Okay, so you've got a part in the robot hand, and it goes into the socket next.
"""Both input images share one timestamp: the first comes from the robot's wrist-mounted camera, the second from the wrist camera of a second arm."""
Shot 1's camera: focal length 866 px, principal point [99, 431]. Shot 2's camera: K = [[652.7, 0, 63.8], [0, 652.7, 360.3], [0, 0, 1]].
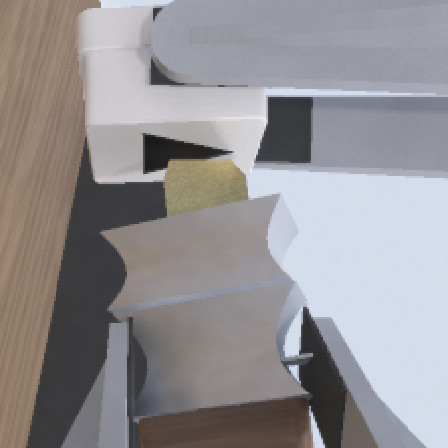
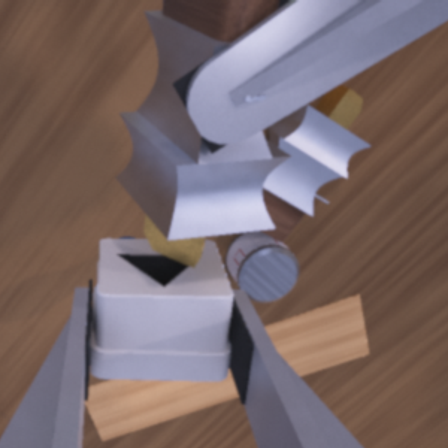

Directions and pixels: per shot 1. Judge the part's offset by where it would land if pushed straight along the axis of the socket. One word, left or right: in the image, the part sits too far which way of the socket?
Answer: right
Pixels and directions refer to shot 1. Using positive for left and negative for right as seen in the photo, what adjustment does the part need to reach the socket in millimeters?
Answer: +5 mm
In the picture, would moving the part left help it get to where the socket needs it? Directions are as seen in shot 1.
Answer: Yes
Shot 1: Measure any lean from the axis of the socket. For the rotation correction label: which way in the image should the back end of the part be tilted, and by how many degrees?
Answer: Left, 4.4°
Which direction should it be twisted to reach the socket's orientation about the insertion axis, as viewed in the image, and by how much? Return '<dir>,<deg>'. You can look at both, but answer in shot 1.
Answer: clockwise,17.5
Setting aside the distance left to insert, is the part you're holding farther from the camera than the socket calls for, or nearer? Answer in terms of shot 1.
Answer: Nearer
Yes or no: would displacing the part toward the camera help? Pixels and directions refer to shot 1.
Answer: No
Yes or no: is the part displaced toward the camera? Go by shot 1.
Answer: Yes
